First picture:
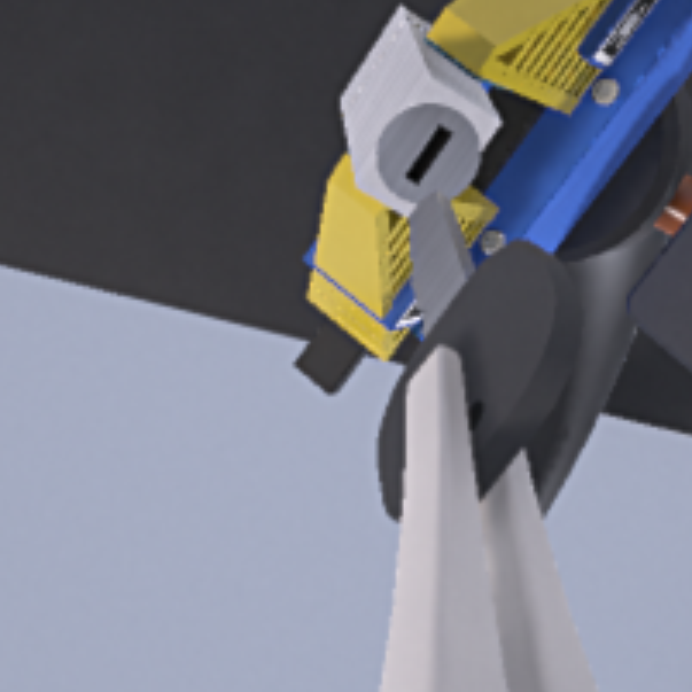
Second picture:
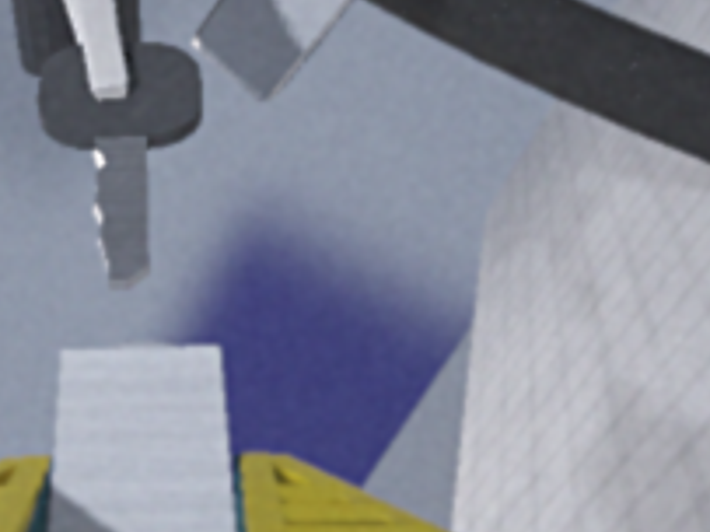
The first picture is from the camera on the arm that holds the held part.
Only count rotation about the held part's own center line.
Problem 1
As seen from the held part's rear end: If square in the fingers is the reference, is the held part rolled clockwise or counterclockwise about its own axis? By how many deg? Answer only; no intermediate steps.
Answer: 0.0°
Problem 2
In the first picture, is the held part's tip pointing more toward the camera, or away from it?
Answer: Away
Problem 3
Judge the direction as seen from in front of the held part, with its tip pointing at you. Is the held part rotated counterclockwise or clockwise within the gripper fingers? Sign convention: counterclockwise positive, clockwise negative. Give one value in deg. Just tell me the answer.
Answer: 0.0
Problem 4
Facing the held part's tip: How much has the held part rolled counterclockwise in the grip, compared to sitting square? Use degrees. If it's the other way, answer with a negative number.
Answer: 0.0
